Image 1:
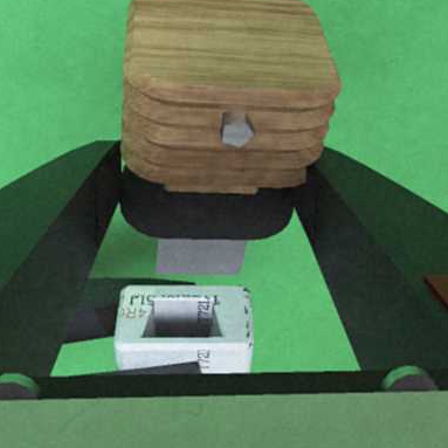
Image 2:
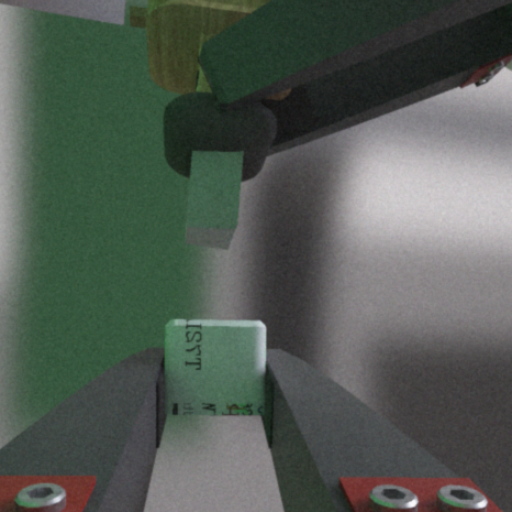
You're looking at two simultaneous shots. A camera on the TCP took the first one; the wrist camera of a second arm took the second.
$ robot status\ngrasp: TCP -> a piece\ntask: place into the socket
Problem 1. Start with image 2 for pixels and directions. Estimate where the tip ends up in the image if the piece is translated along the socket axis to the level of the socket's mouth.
(207, 323)
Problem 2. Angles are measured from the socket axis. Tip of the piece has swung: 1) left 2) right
1
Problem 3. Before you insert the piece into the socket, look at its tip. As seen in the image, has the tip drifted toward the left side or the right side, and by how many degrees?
The left side, 4 degrees
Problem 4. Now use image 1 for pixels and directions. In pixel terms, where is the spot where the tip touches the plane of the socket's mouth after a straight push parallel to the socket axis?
(195, 307)
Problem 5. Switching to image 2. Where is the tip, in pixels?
(209, 238)
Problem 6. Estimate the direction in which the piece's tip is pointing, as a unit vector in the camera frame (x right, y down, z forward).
[-0.08, 0.99, -0.12]
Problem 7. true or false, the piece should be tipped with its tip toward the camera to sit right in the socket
false
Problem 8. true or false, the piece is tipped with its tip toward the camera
true
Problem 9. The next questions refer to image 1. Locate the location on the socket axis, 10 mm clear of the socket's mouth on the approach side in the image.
(182, 297)
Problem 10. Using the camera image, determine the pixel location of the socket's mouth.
(182, 317)
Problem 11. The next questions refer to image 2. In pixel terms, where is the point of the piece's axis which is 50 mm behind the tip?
(222, 79)
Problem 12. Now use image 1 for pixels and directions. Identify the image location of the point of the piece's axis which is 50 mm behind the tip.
(215, 138)
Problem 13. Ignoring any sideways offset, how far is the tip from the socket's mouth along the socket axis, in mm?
25.4 mm
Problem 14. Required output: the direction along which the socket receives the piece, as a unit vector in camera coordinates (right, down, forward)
[-0.06, 0.81, 0.58]
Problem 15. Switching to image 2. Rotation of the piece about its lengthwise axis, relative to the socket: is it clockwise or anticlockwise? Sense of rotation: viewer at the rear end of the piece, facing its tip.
anticlockwise
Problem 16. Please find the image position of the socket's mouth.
(220, 323)
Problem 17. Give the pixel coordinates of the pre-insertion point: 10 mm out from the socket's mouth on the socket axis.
(221, 288)
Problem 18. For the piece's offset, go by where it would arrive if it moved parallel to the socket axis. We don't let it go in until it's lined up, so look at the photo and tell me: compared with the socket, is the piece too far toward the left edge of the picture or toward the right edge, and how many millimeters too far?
Toward the left edge, 3.8 mm
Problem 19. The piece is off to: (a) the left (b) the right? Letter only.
a
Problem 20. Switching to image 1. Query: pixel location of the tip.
(196, 256)
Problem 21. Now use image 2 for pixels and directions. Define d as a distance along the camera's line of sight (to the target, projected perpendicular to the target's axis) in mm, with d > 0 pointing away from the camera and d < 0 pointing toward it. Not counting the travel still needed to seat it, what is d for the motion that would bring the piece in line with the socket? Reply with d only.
-4.1
